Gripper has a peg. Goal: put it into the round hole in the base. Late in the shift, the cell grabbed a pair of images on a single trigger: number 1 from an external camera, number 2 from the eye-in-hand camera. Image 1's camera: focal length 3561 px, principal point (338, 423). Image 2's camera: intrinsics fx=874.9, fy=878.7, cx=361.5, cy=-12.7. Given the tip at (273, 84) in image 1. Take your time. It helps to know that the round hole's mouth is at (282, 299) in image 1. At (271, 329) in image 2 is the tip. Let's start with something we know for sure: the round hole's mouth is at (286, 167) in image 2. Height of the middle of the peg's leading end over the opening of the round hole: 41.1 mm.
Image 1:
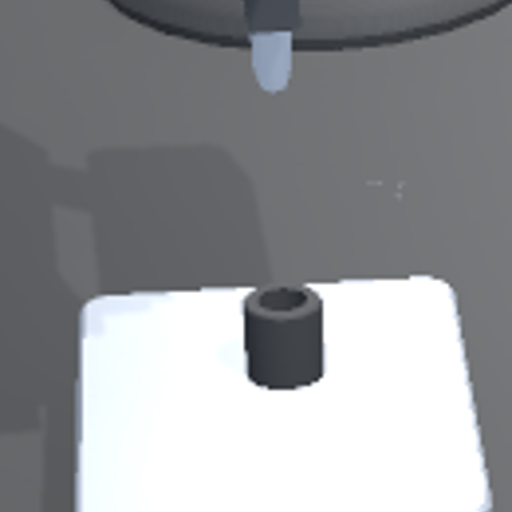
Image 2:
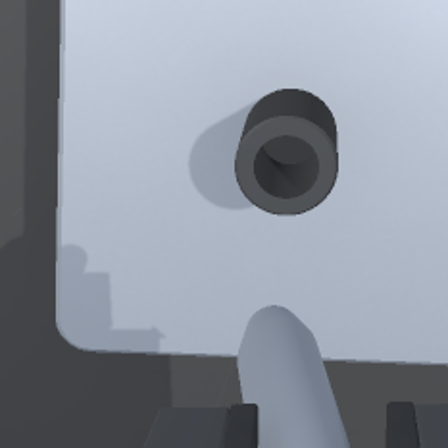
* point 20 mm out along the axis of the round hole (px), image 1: (277, 196)
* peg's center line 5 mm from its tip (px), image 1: (272, 59)
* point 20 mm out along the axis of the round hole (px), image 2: (278, 230)
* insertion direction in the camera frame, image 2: [-0.04, -0.15, 0.99]
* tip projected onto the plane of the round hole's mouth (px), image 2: (290, 165)
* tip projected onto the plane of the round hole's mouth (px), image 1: (284, 300)

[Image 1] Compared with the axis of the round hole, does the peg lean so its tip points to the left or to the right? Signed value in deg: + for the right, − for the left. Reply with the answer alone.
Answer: 0

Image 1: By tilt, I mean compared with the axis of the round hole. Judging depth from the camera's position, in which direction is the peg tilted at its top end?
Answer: Toward the camera's position

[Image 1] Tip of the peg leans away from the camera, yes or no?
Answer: Yes

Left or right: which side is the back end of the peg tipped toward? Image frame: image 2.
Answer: Right

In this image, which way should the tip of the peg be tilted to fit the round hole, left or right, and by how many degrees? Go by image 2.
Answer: Right, 11 degrees
